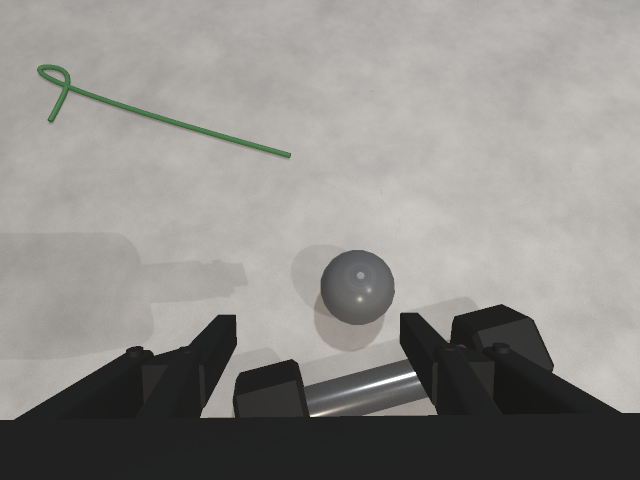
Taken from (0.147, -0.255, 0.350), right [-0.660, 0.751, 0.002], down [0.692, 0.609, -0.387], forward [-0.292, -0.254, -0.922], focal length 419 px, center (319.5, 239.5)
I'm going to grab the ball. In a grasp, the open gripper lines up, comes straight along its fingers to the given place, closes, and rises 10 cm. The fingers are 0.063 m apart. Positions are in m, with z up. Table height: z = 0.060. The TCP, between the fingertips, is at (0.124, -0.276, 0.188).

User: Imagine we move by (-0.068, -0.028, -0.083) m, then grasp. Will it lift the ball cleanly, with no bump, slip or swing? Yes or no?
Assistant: No

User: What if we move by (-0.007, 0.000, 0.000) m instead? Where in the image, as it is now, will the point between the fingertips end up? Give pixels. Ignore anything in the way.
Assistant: (330, 315)

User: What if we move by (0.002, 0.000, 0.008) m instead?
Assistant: (314, 330)

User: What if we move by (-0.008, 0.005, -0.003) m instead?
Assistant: (340, 324)

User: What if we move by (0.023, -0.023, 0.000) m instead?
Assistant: (233, 335)
